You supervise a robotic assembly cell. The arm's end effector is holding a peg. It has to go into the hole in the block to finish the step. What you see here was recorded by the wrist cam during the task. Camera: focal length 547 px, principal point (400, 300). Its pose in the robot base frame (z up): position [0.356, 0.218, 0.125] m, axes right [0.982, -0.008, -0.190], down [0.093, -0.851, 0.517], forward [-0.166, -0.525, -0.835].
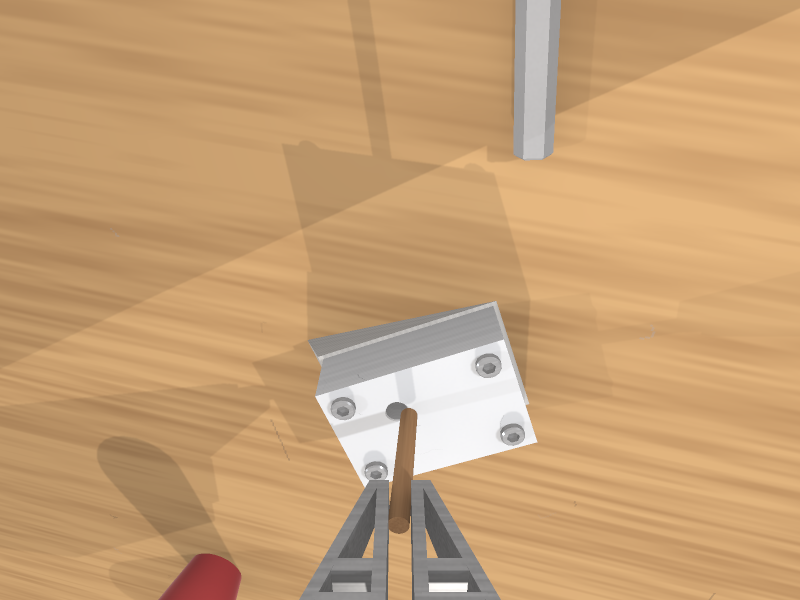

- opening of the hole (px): (397, 411)
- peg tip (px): (409, 415)
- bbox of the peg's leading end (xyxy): [400, 408, 417, 422]
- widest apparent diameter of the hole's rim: 22 px
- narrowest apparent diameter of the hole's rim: 17 px
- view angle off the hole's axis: 39 degrees
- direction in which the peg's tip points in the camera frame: [0.07, -0.39, 0.92]
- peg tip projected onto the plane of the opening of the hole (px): (409, 410)
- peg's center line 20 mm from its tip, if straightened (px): (410, 473)
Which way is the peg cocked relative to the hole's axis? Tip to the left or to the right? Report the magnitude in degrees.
right, 4 degrees
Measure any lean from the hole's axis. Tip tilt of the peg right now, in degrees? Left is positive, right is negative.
-4°
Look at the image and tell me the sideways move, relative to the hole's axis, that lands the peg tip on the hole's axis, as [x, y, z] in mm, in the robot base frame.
[-3.0, -0.3, 0.6]
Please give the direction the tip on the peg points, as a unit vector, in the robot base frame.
[-0.12, -0.15, -0.98]
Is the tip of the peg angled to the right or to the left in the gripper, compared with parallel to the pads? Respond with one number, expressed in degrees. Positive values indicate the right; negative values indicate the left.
4
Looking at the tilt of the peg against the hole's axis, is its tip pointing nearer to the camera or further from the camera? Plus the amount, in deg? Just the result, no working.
further, 5 degrees
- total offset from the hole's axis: 3.1 mm
